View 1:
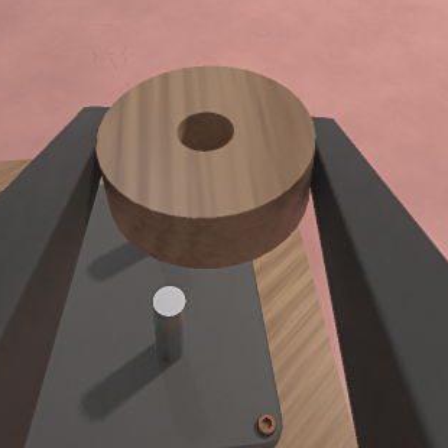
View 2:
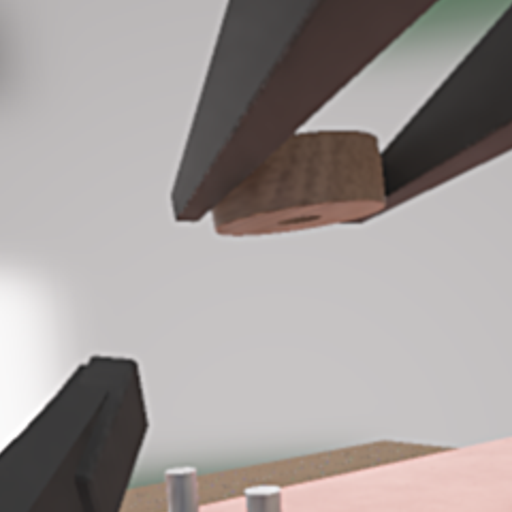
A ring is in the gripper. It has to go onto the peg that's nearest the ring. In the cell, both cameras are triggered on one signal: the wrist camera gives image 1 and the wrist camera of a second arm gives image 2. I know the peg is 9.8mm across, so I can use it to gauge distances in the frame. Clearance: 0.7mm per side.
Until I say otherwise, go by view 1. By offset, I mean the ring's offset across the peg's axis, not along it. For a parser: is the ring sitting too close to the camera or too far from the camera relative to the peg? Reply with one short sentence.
It is too close to the camera.
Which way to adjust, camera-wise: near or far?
Far.
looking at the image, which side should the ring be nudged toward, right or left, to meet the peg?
left
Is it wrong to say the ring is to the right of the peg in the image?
No
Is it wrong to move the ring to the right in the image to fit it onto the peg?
Yes
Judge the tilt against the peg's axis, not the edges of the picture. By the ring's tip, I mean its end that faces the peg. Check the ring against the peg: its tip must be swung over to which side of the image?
Left
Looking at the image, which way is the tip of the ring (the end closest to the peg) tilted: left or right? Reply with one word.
right
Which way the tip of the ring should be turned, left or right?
It should be turned to the left.
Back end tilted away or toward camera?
away
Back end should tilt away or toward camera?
toward
